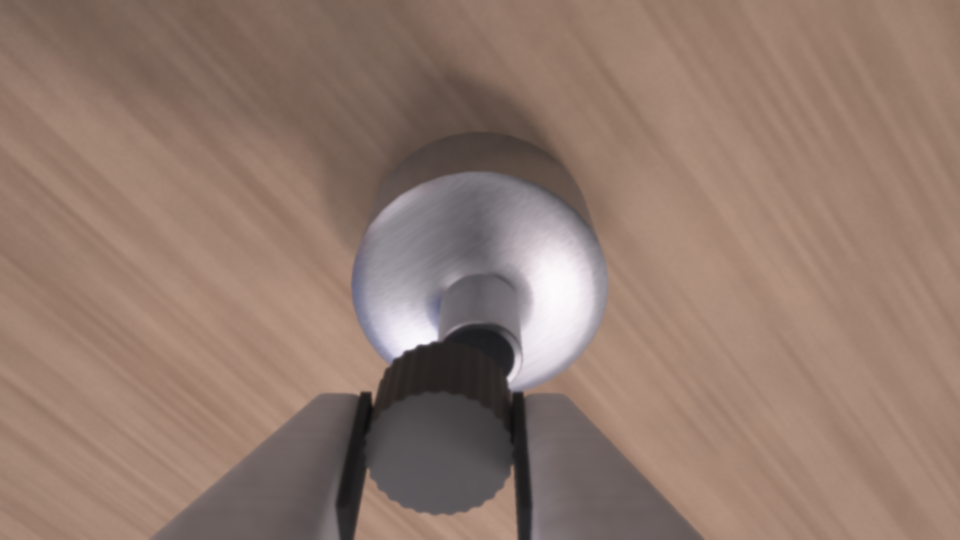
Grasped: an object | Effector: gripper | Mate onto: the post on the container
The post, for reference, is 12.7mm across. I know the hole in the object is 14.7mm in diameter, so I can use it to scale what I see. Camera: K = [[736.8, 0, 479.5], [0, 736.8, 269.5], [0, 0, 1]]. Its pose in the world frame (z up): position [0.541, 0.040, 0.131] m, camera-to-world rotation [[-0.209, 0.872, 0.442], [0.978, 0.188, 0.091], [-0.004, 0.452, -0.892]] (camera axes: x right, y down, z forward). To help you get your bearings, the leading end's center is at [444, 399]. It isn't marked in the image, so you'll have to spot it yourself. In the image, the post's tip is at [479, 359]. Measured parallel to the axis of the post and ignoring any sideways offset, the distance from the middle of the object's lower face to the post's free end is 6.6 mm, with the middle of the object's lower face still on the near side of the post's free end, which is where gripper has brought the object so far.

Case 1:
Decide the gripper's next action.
Tilt the object's back end 4 deg away from the viewer, pivoting on its leading end. Shift the object 4.7 mm to the right and 2.4 mm toward the viewer. Then push it straight on.
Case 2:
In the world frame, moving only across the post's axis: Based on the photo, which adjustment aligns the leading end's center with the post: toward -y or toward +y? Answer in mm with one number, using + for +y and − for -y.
4.2
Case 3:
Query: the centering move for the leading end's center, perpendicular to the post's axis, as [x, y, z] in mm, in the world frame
[-3.1, 4.2, 0.0]
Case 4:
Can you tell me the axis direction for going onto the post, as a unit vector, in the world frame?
[0.00, 0.00, -1.00]
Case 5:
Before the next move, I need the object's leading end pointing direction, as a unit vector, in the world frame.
[0.06, 0.02, -1.00]
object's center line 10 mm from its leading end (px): [440, 443]
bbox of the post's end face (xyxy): [435, 321, 522, 394]
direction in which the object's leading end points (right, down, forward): [0.01, -0.39, 0.92]
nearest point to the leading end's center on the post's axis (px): [479, 386]
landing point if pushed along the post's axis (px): [446, 371]
